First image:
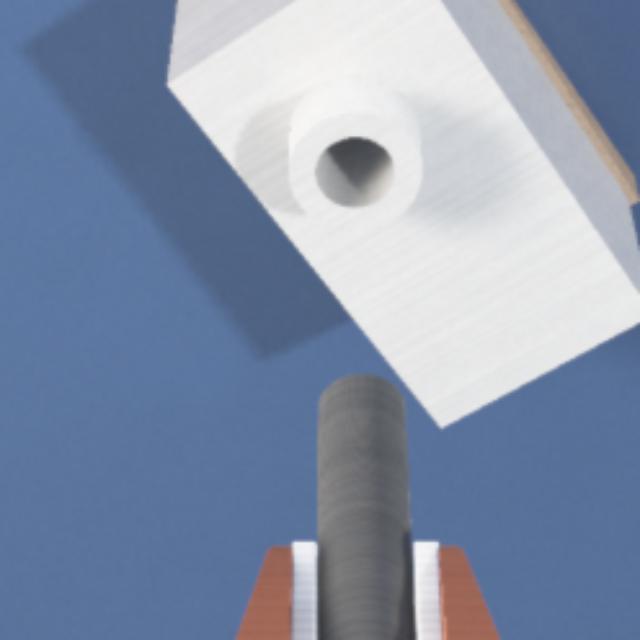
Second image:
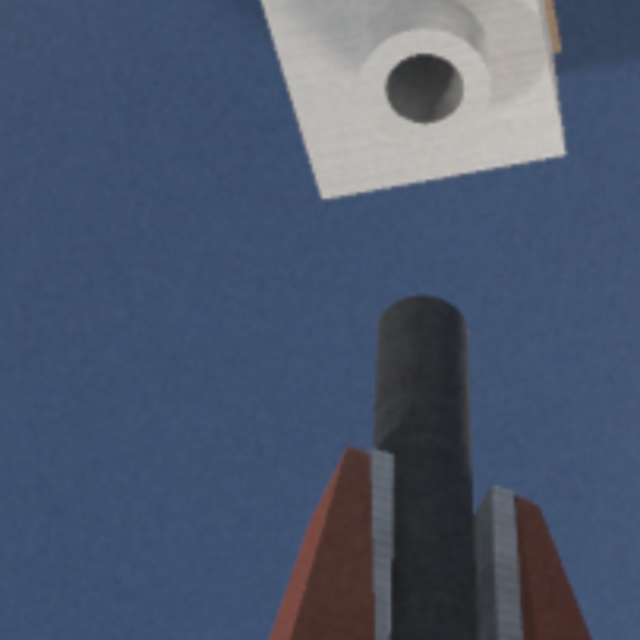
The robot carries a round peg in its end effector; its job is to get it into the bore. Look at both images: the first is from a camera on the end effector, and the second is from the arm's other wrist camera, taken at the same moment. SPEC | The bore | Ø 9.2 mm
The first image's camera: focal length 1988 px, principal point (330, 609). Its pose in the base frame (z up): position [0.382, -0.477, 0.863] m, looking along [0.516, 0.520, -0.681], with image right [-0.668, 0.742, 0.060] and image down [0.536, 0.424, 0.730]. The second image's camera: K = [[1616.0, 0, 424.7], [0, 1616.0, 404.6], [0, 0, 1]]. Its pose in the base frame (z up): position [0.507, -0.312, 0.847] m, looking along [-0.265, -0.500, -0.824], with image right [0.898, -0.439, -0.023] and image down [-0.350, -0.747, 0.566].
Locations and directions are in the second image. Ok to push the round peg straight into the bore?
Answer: Yes. It's lined up and straight, so push it straight in.
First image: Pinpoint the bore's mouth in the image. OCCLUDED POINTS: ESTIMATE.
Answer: (355, 172)
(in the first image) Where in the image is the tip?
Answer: (361, 402)
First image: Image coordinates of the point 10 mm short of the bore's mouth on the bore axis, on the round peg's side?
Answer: (356, 218)
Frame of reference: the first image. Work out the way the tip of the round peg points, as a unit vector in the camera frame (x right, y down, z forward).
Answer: [0.00, -0.67, 0.74]
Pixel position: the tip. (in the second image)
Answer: (422, 324)
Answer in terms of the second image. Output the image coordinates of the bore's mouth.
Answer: (424, 89)
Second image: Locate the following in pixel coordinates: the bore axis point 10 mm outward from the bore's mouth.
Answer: (424, 134)
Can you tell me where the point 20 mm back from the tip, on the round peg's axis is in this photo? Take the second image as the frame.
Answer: (422, 468)
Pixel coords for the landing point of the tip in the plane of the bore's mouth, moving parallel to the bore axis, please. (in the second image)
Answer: (422, 89)
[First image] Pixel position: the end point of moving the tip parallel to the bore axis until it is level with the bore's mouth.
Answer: (357, 172)
